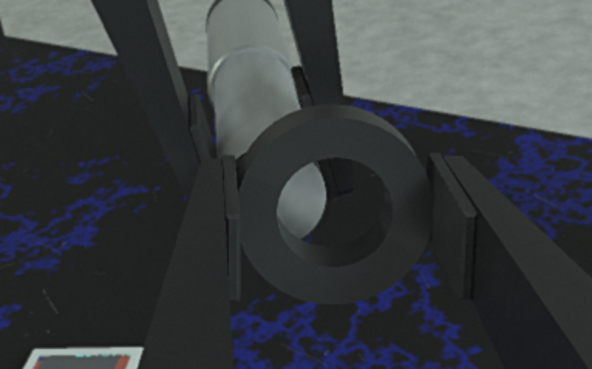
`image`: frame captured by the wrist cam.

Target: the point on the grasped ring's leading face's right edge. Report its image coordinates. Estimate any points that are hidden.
(421, 172)
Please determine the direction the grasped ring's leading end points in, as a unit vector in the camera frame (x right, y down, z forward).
[-0.01, -0.16, 0.99]
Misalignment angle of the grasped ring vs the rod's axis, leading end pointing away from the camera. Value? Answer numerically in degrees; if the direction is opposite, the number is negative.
0
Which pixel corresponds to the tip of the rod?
(272, 196)
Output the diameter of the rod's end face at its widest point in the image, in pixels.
108 px
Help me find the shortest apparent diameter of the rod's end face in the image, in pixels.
101 px
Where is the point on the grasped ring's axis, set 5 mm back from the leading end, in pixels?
(333, 208)
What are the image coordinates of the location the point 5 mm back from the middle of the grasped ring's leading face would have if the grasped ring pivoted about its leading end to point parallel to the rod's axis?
(333, 207)
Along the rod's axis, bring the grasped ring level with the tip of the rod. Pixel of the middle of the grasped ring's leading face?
(328, 193)
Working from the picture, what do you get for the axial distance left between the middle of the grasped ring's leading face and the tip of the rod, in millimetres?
0.2 mm
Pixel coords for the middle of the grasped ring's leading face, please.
(328, 194)
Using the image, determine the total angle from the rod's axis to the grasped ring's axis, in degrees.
0 degrees
